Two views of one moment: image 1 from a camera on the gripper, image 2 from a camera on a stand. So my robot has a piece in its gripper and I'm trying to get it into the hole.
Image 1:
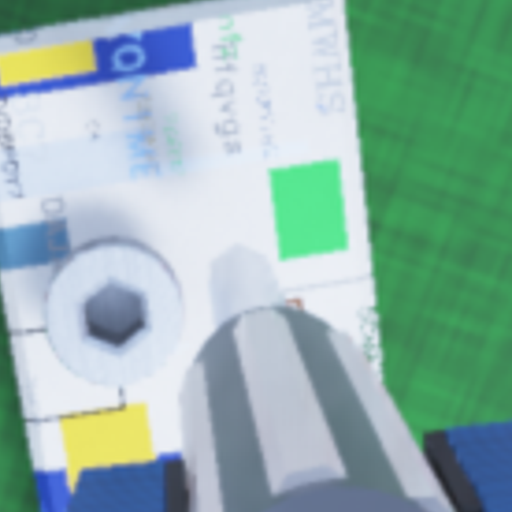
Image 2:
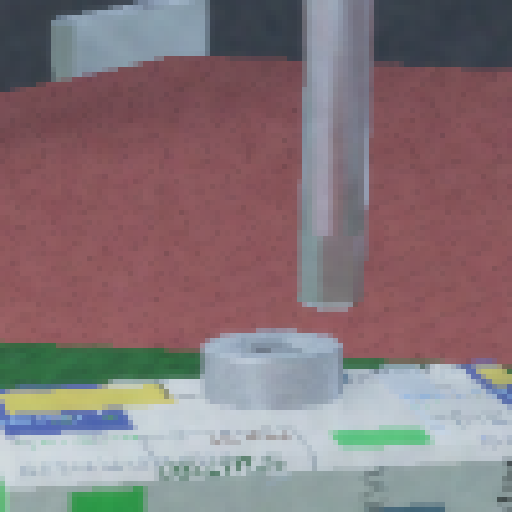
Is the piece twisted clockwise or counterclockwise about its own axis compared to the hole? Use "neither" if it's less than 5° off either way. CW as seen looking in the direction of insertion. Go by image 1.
neither

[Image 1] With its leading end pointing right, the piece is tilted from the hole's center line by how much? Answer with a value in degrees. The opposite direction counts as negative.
0

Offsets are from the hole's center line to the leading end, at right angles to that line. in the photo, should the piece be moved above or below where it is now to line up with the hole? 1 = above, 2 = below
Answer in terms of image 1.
2

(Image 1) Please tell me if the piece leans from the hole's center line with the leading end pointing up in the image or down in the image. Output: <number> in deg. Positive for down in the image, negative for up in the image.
1
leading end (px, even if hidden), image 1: x=239, y=275
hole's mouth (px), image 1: x=113, y=316
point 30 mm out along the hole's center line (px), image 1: x=110, y=362
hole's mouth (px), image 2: x=272, y=344
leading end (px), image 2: x=330, y=304
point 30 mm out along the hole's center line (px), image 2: x=271, y=129
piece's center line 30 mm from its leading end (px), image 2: x=337, y=77
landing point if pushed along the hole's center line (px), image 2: x=330, y=368
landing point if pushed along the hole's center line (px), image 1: x=236, y=264
